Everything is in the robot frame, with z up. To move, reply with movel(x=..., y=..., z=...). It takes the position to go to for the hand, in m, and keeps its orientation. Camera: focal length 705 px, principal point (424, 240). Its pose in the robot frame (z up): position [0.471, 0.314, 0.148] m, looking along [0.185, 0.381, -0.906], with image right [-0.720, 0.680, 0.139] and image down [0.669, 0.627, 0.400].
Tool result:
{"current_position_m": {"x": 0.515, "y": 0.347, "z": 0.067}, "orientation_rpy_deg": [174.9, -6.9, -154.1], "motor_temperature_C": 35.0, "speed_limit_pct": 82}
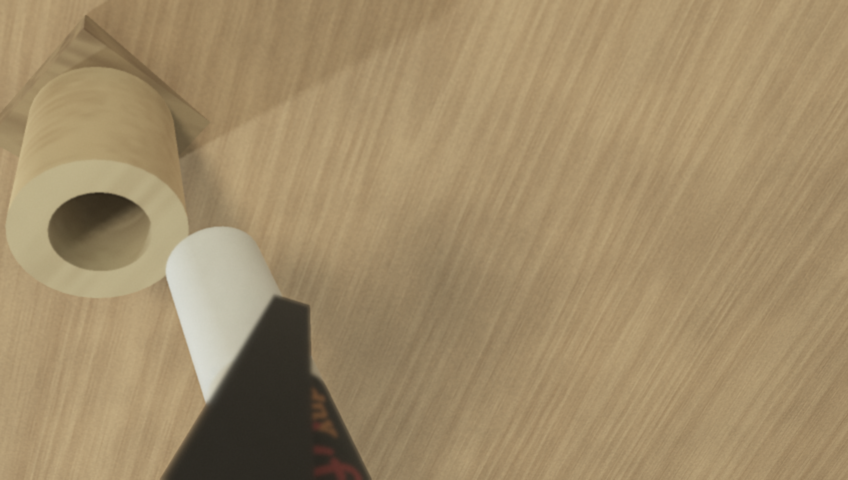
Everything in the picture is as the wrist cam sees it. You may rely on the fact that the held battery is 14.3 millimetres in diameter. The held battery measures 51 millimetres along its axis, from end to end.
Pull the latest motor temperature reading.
35.0 C
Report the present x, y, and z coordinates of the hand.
{"x": 0.515, "y": 0.347, "z": 0.067}
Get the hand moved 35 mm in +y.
movel(x=0.515, y=0.382, z=0.067)
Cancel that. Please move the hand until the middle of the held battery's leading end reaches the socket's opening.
movel(x=0.526, y=0.332, z=0.060)
